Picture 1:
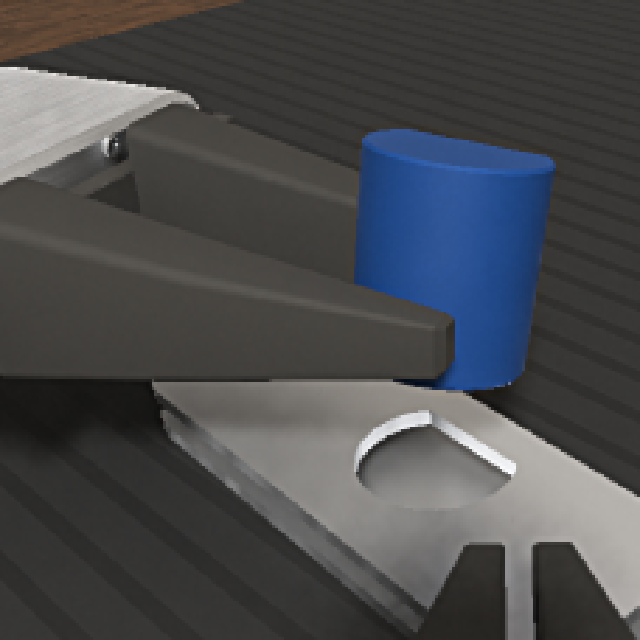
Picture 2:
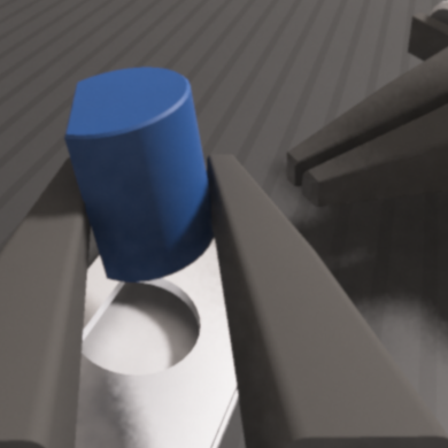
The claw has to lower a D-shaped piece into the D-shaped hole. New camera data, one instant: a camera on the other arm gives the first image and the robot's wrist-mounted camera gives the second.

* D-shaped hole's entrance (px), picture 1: (436, 456)
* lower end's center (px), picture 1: (437, 357)
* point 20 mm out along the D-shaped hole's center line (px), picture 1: (432, 389)
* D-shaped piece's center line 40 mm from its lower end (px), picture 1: (457, 173)
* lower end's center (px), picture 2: (147, 237)
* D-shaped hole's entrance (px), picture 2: (135, 319)
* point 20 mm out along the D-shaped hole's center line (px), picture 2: (136, 272)
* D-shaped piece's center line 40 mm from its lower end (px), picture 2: (117, 114)
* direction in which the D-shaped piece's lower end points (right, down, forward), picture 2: [0.21, 0.86, 0.47]
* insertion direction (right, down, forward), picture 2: [-0.02, 0.84, 0.54]
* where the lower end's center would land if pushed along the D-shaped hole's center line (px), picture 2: (143, 311)
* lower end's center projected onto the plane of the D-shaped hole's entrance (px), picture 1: (443, 465)
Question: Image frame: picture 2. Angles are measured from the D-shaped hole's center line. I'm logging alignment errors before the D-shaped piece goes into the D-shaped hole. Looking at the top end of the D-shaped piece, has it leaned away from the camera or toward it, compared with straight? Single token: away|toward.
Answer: away
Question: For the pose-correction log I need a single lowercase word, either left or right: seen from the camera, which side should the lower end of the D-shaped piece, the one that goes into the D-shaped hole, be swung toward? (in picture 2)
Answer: left
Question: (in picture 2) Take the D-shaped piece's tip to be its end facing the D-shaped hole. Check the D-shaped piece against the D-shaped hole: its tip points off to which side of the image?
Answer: Right
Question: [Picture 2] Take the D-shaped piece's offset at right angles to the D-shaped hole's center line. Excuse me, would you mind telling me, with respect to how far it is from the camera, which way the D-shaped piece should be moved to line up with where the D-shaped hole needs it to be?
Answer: Nearer the camera
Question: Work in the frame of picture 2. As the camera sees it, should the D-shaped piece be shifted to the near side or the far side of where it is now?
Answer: the near side
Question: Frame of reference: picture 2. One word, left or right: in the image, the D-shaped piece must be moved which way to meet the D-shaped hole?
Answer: left
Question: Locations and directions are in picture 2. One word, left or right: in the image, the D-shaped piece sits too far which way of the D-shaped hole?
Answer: right
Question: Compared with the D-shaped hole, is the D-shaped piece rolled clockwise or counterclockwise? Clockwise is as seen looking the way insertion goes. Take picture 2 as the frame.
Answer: counterclockwise
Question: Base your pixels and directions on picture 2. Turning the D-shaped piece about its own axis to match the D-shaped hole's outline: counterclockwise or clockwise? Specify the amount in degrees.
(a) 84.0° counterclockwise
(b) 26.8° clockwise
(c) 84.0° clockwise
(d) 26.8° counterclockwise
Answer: b
